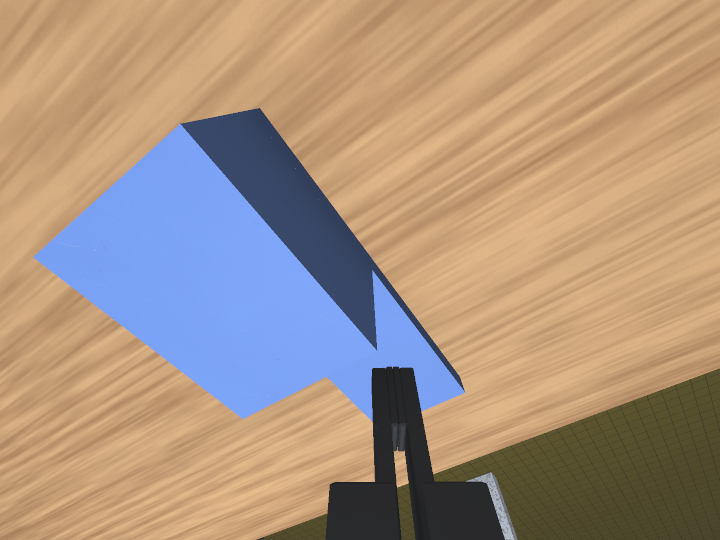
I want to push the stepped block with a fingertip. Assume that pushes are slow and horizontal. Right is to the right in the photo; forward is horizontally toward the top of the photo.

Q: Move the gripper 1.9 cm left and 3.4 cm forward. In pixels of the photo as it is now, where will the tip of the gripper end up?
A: (335, 299)

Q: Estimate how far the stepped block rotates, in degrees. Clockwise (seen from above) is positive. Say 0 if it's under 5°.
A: -12
